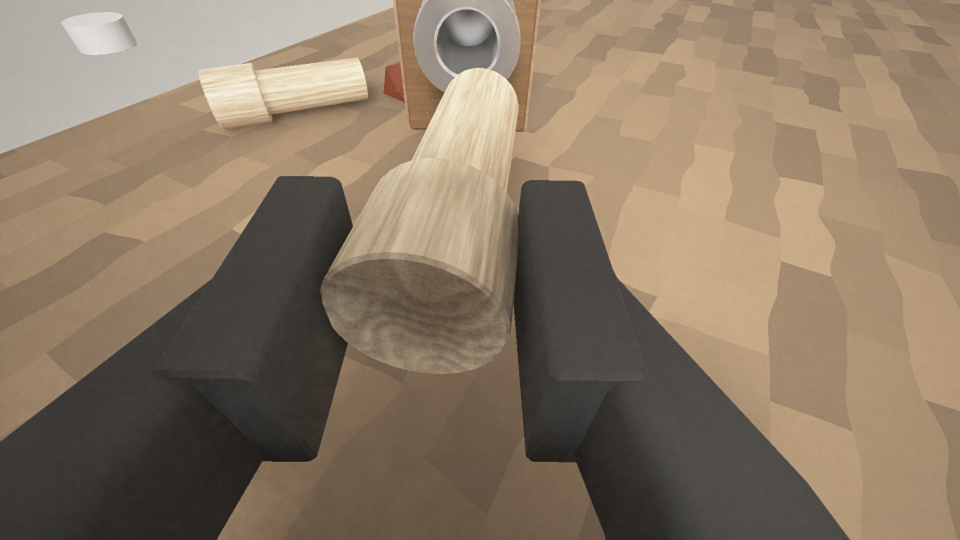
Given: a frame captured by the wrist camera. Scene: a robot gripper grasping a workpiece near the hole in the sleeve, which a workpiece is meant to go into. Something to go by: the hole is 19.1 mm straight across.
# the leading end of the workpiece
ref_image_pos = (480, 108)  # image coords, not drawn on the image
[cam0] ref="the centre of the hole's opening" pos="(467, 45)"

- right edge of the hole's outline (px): (497, 46)
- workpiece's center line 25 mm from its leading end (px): (464, 162)
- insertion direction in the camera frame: [-0.01, -0.72, 0.69]
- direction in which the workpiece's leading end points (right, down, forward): [0.13, -0.70, 0.70]
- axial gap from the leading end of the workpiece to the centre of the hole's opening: 42.0 mm
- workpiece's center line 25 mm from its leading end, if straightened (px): (481, 165)
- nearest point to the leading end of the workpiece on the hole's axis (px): (463, 104)
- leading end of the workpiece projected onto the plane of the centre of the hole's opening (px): (480, 48)
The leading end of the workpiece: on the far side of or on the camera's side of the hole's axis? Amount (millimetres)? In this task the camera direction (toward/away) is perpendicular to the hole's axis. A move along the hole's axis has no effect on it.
0.7 mm to the far side
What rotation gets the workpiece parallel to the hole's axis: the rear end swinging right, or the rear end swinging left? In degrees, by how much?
8° right
